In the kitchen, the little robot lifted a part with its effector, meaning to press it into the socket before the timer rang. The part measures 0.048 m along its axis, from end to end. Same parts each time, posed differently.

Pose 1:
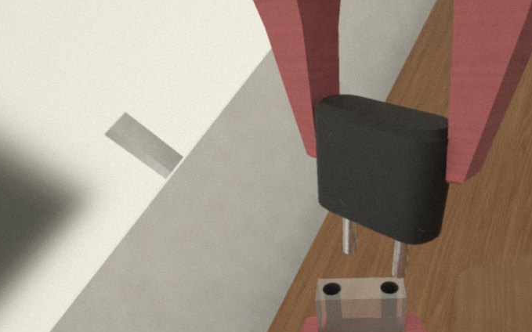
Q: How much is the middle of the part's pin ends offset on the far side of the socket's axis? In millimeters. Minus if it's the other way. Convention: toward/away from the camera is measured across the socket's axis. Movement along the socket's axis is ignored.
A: 0.8
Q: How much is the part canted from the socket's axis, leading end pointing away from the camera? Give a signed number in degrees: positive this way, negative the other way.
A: 0
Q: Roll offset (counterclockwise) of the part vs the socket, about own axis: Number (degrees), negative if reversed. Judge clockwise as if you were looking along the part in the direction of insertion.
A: -36
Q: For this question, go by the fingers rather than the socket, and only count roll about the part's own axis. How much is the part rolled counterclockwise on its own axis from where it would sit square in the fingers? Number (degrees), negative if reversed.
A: 0
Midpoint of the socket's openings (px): [360, 288]

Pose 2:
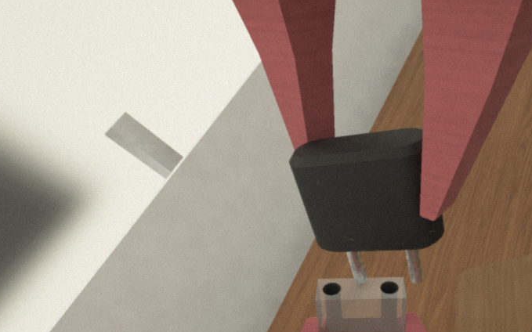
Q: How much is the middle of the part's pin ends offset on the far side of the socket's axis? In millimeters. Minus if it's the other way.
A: 1.4
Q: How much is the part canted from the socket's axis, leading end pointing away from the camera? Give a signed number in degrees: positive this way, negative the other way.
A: -1
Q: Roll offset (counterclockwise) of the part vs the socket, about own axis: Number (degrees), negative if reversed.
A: -13
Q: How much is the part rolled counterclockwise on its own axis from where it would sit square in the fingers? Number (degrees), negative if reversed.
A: 25
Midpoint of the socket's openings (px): [360, 288]

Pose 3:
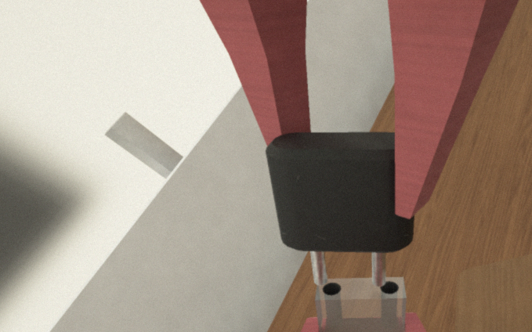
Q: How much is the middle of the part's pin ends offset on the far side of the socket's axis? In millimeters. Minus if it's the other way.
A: 0.2
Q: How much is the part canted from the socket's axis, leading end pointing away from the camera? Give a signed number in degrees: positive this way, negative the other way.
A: -1
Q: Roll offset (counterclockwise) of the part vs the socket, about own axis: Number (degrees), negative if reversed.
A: -4
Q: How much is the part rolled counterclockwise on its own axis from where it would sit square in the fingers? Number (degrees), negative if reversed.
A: 30
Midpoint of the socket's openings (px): [360, 288]
